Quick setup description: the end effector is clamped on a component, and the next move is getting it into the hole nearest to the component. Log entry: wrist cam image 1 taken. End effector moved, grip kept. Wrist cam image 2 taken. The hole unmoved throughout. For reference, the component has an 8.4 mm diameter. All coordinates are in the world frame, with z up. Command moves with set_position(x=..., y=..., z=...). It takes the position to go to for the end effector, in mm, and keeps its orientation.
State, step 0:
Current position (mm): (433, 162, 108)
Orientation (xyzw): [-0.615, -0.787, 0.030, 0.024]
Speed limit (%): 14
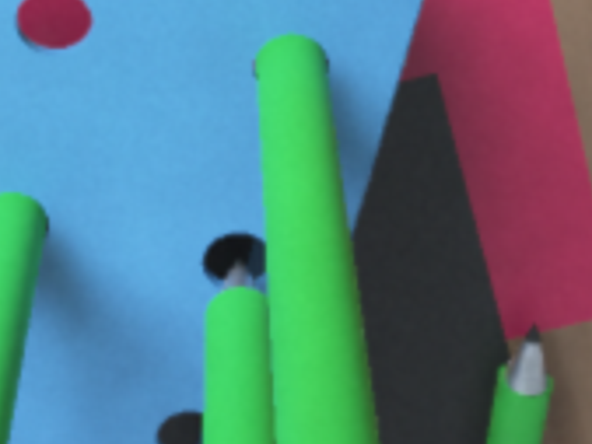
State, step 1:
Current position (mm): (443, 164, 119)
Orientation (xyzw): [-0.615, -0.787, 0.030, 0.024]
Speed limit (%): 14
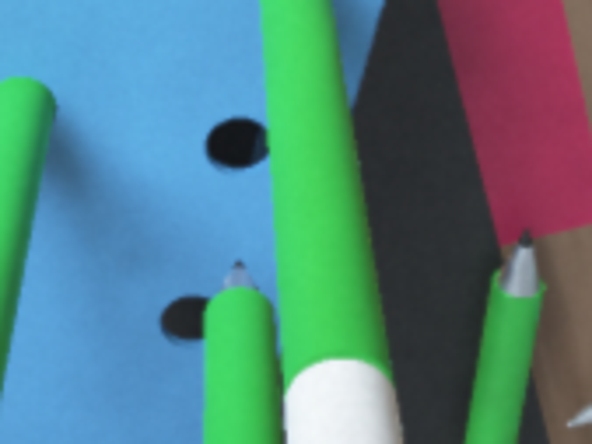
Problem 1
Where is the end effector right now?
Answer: (443, 164, 119)
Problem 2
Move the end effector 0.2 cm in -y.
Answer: set_position(x=443, y=162, z=119)
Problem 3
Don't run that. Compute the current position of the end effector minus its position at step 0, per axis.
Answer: (10, 2, 11)
